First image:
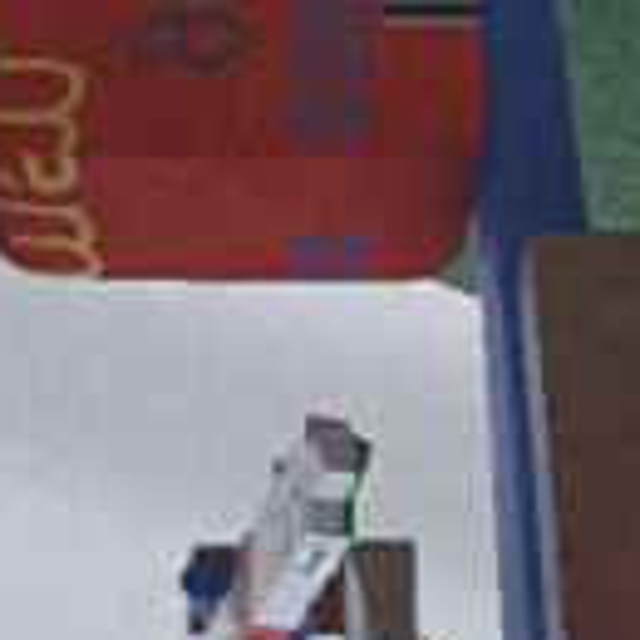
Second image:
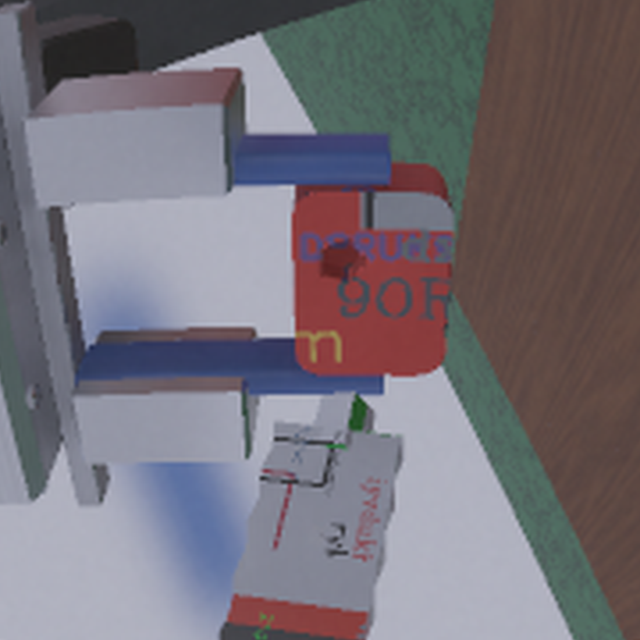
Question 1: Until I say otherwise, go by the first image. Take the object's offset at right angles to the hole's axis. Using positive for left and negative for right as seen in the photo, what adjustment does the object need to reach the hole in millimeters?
+3.7 mm
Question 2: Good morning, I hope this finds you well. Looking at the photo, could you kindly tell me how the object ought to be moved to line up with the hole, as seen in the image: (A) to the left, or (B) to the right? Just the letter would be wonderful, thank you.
A
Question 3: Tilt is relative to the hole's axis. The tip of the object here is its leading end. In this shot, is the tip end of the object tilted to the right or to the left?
It's tilted to the right.
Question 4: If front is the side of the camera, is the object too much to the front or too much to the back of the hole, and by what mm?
Too much to the back, 1.0 mm.
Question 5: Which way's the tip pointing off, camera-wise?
Away from the camera.
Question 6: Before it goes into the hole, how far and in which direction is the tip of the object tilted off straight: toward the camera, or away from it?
9° away from the camera
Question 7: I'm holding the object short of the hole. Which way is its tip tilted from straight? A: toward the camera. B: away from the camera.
B
